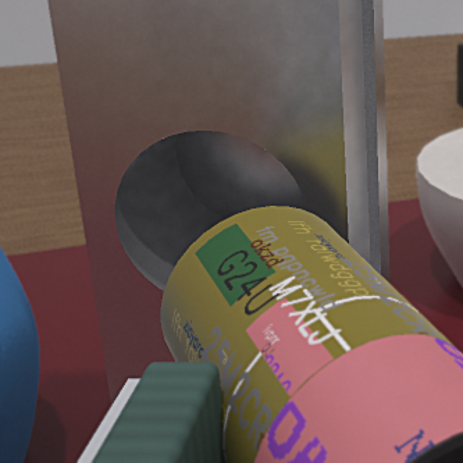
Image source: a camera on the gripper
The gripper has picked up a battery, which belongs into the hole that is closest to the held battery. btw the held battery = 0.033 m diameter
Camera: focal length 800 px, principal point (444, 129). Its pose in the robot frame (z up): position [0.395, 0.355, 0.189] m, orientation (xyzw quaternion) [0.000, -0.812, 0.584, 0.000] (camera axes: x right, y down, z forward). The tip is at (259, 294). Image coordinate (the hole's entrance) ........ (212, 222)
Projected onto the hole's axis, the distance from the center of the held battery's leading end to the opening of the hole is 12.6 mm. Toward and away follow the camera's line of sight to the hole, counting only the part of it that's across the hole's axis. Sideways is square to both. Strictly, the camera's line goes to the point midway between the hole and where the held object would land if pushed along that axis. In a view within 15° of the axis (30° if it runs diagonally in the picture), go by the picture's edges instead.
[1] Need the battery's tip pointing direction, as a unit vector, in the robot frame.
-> [0.53, -0.84, 0.05]
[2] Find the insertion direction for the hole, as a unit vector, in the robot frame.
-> [0.00, -1.00, 0.00]
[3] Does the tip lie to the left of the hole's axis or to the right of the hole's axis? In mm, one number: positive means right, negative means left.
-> 13.1
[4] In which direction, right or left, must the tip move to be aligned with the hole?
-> left
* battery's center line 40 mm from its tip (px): (366, 438)
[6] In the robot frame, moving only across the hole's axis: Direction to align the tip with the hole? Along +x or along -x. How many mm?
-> +x, 10.8 mm
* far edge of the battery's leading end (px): (225, 380)
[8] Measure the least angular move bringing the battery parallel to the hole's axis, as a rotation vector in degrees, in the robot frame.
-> [3, 0, -32]
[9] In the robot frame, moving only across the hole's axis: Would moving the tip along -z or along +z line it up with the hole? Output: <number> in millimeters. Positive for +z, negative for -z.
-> 7.6
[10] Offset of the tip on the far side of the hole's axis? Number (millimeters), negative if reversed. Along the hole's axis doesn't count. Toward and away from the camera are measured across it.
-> 1.4
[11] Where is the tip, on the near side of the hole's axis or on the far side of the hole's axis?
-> far side
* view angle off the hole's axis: 30°
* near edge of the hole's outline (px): (253, 142)
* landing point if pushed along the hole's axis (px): (274, 259)
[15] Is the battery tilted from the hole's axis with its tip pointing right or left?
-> left
